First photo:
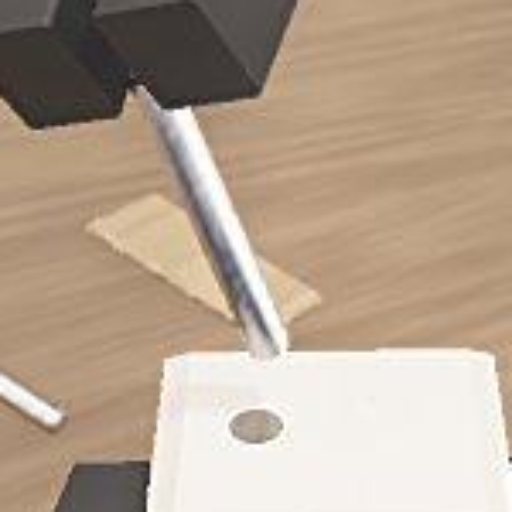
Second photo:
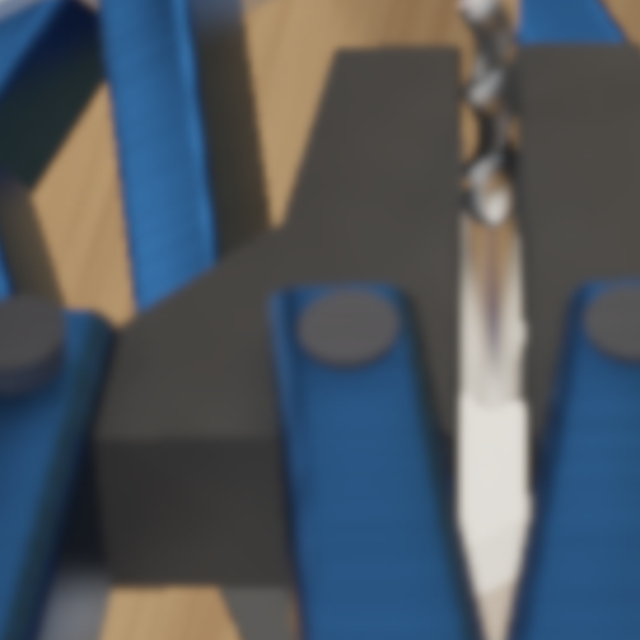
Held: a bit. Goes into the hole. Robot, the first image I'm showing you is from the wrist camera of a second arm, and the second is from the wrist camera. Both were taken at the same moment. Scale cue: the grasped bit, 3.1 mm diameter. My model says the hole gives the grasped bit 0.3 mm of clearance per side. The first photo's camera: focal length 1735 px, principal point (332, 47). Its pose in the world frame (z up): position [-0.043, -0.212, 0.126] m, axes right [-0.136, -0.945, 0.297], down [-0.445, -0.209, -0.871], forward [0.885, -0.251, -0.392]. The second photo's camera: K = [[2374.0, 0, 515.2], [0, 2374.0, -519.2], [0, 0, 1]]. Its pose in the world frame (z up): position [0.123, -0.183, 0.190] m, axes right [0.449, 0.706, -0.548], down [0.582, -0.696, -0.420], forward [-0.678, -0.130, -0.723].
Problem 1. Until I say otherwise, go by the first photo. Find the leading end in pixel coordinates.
(271, 348)
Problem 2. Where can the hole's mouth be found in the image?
(256, 426)
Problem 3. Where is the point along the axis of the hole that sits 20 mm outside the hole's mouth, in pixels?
(247, 179)
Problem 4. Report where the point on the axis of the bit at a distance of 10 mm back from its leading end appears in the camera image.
(220, 233)
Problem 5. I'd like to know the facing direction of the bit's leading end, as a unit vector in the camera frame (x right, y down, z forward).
[0.33, 0.85, 0.42]
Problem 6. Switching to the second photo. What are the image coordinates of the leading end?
(492, 388)
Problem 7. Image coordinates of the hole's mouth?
(519, 372)
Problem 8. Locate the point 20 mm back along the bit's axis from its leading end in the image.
(490, 227)
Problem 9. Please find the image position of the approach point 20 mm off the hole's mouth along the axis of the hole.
(415, 255)
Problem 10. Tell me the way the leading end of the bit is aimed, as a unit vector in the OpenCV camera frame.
[0.00, 0.72, 0.69]
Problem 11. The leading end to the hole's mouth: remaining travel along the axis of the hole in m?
0.0048 m
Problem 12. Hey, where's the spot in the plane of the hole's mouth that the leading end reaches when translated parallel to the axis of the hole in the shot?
(516, 414)
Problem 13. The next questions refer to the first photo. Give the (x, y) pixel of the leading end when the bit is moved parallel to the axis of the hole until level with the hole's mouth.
(273, 404)
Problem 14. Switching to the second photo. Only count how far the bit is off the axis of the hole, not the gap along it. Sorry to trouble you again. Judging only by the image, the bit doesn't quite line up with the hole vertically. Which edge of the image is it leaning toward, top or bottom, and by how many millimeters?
Bottom, 2.6 mm
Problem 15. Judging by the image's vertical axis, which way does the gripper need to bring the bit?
Up
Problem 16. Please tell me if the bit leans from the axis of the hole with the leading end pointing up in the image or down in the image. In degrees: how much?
6 deg down
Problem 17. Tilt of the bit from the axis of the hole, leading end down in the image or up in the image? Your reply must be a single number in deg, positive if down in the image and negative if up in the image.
6
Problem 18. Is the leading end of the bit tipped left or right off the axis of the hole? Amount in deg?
18 deg left
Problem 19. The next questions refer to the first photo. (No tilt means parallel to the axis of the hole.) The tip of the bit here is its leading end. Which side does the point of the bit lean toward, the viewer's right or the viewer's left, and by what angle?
The viewer's right, 19°
